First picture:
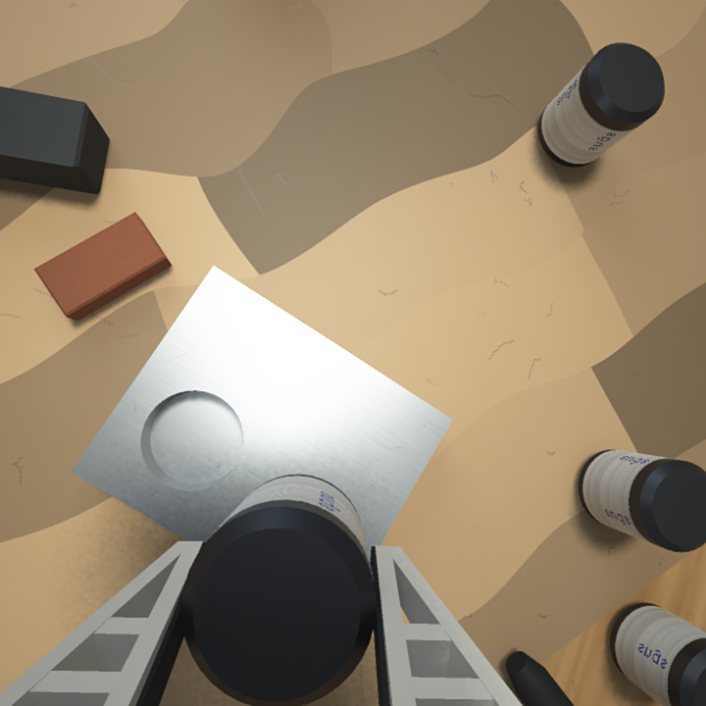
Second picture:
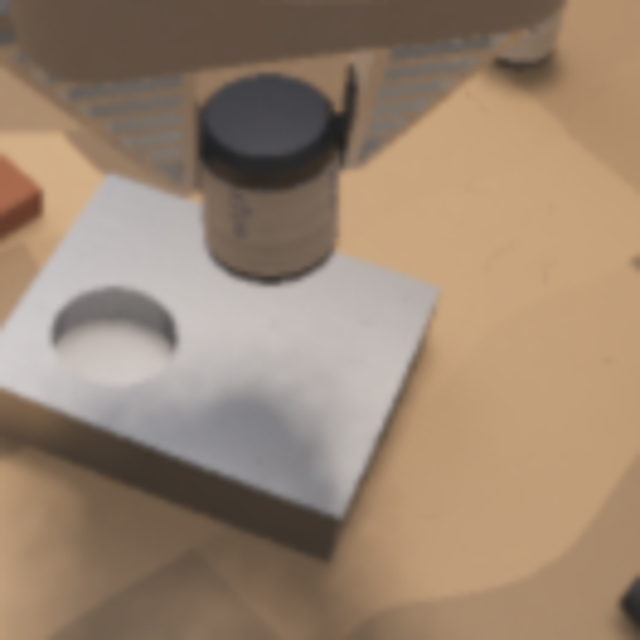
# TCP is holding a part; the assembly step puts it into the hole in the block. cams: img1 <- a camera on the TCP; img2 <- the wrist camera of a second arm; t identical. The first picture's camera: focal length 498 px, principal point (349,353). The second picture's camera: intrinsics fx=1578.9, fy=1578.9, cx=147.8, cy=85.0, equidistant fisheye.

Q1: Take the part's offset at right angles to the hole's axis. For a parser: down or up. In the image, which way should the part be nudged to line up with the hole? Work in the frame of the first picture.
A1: up
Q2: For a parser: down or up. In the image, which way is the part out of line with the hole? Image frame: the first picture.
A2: down
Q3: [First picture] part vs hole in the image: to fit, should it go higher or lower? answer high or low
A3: high
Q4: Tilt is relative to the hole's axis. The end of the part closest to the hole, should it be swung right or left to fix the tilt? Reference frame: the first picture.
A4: It should be swung left.
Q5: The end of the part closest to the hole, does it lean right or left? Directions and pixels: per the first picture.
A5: It leans right.
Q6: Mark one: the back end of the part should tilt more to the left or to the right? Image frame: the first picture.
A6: right
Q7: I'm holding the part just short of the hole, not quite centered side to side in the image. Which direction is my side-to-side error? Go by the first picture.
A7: Rightward.
